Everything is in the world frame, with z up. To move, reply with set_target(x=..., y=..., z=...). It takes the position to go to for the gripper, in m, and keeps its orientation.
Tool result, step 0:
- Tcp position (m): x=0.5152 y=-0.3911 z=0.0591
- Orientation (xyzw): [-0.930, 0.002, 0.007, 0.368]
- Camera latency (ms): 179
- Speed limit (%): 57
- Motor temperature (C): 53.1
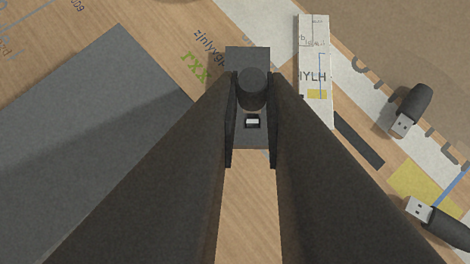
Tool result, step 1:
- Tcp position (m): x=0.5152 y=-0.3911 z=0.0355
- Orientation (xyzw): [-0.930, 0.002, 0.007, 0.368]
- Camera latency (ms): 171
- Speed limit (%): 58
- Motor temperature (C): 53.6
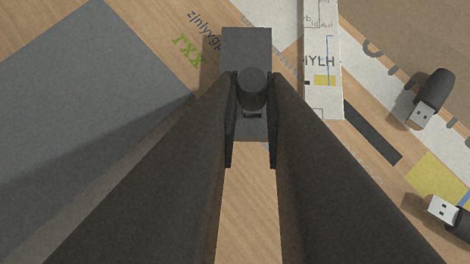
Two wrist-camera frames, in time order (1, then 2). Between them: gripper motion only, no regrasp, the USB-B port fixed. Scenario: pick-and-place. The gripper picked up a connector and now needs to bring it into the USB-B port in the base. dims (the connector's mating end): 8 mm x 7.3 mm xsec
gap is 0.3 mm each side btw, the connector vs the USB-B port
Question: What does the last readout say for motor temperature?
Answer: 53.6 C

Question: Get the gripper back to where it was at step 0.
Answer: set_target(x=0.5152, y=-0.3911, z=0.0591)

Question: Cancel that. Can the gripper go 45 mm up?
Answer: set_target(x=0.5152, y=-0.3911, z=0.0805)
